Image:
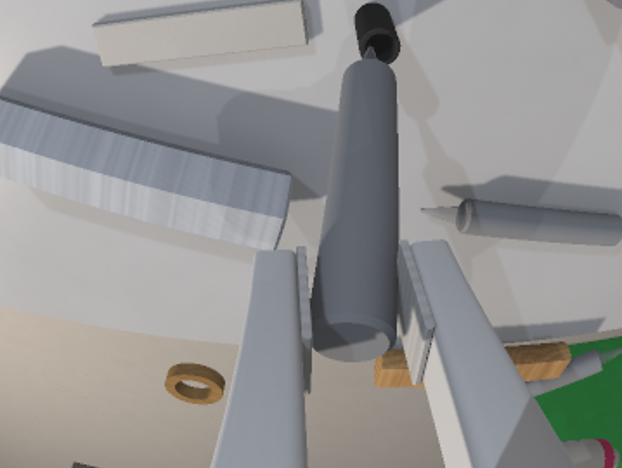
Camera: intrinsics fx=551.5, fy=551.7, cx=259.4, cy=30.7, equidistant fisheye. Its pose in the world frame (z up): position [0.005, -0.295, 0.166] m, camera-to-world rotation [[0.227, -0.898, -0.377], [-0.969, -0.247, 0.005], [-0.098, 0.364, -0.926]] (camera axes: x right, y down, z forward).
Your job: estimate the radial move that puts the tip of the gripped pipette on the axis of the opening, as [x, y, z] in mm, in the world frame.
[0.8, -2.6, 0.0]

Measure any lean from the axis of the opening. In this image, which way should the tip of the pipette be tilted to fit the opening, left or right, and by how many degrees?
Left, 7 degrees

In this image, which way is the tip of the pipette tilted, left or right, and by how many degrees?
Right, 7 degrees

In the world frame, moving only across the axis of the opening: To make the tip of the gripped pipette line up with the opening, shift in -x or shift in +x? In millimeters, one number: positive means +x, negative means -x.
+1

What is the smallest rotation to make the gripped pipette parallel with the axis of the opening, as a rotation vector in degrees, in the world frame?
[4, 6, 0]

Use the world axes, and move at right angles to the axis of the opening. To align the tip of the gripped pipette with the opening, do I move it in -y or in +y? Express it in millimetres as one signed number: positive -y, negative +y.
+3
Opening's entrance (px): (380, 48)
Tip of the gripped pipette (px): (370, 48)
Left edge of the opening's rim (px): (364, 51)
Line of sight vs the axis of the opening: 24 degrees
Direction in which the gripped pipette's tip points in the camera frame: [0.19, -0.44, 0.87]
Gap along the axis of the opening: 0 mm
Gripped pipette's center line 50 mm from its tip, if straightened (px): (390, 146)
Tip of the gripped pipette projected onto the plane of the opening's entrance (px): (370, 48)
